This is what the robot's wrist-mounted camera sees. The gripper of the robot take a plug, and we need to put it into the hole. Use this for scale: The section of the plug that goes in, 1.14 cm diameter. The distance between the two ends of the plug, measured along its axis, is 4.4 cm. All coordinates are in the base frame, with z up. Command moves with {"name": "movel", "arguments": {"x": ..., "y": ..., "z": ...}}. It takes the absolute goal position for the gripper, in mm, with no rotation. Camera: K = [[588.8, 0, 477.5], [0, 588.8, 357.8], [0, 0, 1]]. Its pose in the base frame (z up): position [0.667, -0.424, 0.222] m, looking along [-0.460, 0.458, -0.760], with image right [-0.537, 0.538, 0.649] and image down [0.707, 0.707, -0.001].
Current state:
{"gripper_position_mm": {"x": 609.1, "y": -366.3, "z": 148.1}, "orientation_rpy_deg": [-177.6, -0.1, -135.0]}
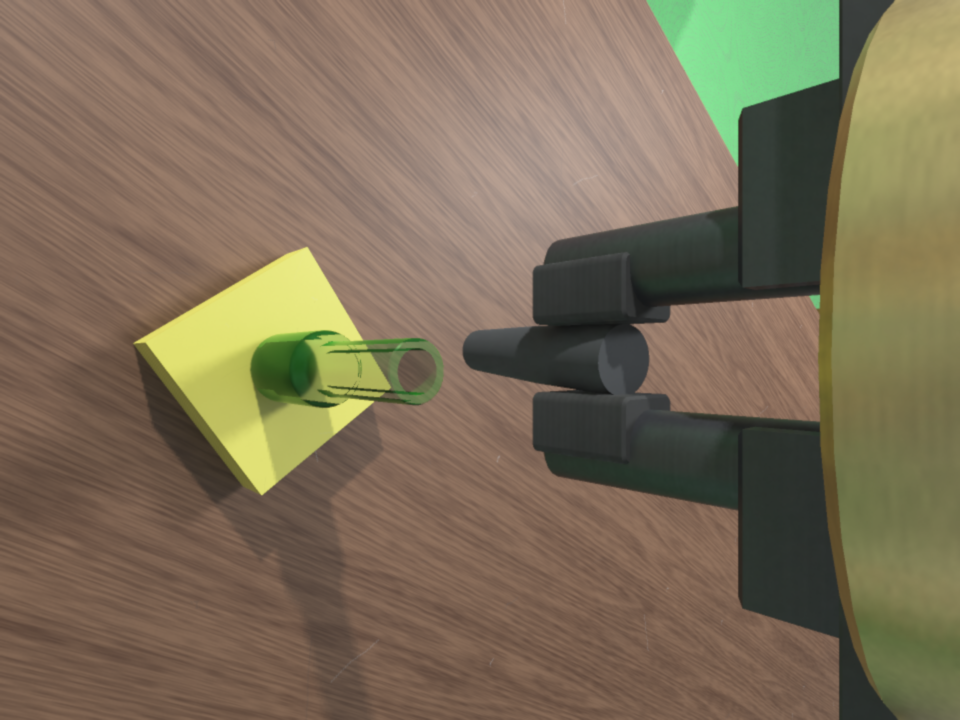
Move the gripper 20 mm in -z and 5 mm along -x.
{"name": "movel", "arguments": {"x": 604.1, "y": -366.3, "z": 128.1}}
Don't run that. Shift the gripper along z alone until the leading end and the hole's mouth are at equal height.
{"name": "movel", "arguments": {"x": 609.1, "y": -366.3, "z": 128.0}}
